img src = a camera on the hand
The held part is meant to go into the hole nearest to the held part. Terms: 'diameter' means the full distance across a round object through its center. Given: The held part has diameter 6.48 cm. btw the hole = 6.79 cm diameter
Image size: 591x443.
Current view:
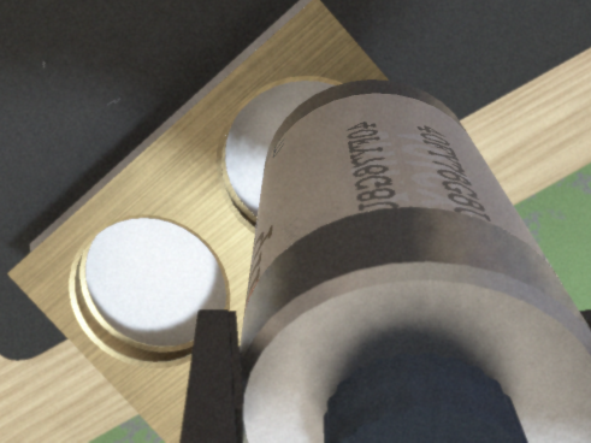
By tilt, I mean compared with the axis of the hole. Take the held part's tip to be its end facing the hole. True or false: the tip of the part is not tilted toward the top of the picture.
False

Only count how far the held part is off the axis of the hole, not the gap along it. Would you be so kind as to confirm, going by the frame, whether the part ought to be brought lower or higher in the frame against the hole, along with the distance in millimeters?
Lower, 9.2 mm

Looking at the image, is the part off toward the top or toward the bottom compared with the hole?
It's off toward the top of the image.

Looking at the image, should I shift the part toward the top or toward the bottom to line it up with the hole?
Shift it toward the bottom of the image.

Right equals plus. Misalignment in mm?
18.9 mm

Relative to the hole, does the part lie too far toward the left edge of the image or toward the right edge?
It lies too far toward the right edge.
